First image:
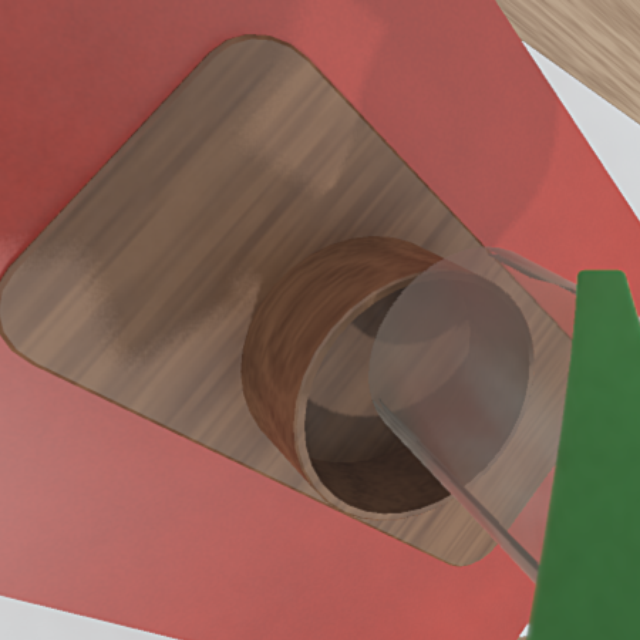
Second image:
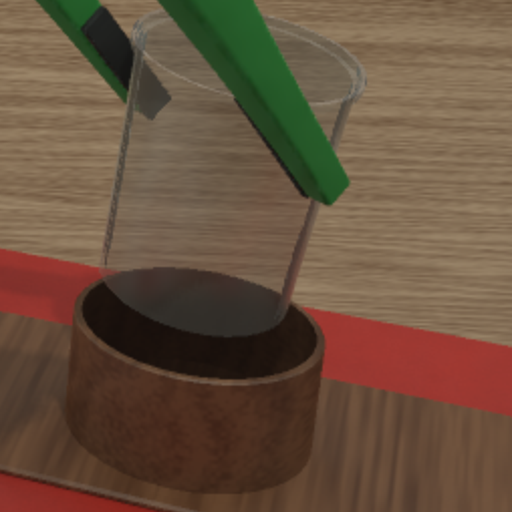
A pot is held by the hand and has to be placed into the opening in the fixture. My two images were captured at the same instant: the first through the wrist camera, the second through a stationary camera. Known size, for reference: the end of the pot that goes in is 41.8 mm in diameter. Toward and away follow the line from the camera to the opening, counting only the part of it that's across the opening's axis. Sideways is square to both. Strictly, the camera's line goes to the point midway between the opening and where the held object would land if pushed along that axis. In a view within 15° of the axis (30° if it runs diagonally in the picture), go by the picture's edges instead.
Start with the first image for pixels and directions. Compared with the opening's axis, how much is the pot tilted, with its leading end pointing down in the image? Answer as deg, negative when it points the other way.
-4

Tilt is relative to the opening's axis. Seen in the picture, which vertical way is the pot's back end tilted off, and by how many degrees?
Down, 4°

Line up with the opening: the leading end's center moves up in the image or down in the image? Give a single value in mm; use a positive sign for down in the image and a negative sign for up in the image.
12.6

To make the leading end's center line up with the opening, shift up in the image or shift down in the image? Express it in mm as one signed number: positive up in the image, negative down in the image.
-12.6

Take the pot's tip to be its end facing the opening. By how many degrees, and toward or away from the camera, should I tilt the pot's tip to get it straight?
6 degrees, away from the camera.

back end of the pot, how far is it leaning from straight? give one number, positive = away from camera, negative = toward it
+6°
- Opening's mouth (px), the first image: (429, 400)
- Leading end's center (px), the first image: (465, 347)
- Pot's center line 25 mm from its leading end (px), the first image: (548, 409)
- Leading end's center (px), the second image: (192, 283)
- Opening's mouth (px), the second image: (197, 321)
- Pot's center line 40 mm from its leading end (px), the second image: (229, 128)
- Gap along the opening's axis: 2.8 mm
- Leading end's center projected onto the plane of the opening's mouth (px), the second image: (191, 294)
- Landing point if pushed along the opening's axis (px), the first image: (458, 342)

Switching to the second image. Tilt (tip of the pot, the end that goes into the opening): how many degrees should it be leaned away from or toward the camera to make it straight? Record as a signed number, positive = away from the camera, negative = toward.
-4°

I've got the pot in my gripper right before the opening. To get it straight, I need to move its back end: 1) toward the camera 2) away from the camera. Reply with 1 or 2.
2
